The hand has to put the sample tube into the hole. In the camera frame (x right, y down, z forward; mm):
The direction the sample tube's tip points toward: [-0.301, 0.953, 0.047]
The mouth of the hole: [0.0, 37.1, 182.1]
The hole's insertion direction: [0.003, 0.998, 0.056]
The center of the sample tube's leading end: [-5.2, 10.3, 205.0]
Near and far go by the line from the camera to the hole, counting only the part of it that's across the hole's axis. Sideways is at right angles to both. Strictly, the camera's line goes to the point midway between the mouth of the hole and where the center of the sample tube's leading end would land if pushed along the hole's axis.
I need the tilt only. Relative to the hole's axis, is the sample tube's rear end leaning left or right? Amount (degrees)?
18 degrees right
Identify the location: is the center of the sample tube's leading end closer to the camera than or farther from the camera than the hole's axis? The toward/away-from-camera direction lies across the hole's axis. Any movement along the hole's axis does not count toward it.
farther
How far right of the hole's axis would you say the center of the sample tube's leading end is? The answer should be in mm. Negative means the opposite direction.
-4.7
